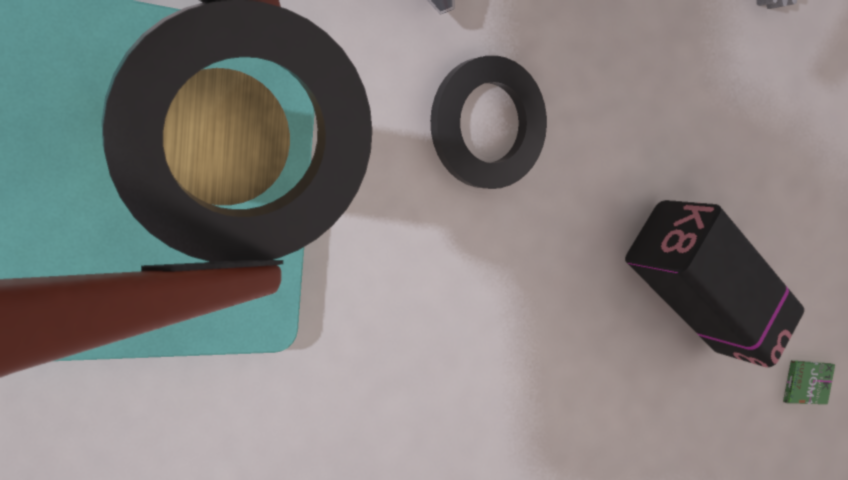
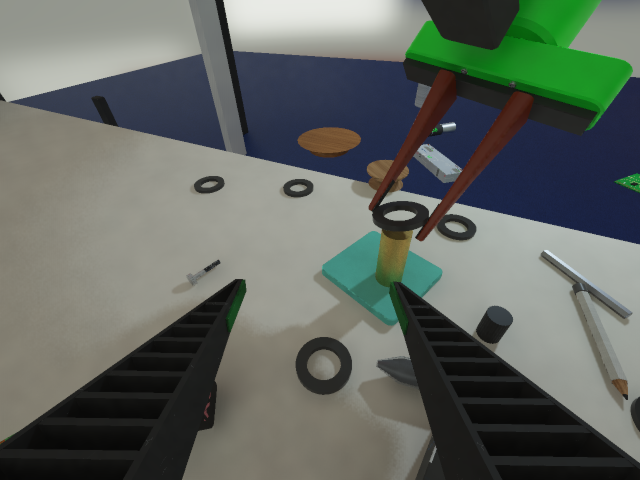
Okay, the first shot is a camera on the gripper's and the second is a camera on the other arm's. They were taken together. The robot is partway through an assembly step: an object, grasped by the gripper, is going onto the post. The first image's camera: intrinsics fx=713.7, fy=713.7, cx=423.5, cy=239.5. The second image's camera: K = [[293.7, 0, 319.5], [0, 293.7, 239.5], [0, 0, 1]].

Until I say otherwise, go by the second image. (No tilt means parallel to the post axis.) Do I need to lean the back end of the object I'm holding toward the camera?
Yes.
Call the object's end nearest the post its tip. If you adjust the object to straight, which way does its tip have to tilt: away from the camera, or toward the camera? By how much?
Away from the camera, 7 degrees
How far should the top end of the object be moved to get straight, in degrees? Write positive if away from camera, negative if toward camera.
-7°
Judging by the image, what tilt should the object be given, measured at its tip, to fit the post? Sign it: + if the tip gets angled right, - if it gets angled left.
-10°
